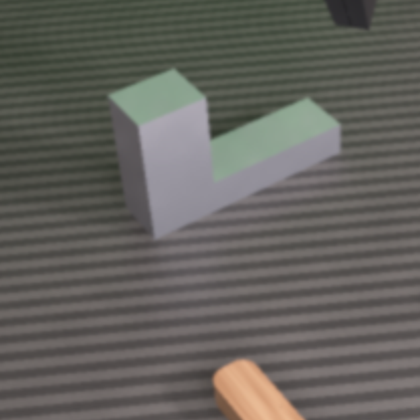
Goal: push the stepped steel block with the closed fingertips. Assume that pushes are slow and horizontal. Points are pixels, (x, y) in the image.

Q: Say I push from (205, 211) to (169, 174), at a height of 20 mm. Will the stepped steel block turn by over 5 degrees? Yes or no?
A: Yes
